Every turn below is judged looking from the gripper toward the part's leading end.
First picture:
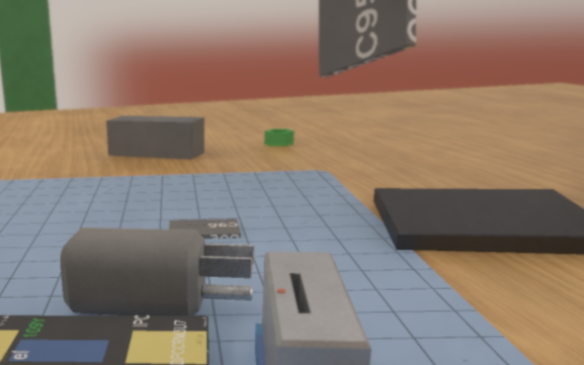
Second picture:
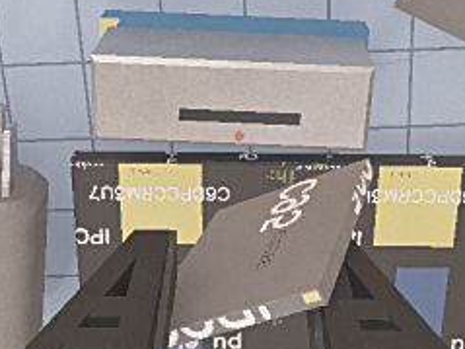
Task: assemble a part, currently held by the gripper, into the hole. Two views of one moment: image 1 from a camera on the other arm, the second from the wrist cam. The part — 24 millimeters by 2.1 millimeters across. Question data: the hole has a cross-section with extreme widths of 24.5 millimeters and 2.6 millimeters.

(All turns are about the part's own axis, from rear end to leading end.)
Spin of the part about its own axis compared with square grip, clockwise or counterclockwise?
counterclockwise
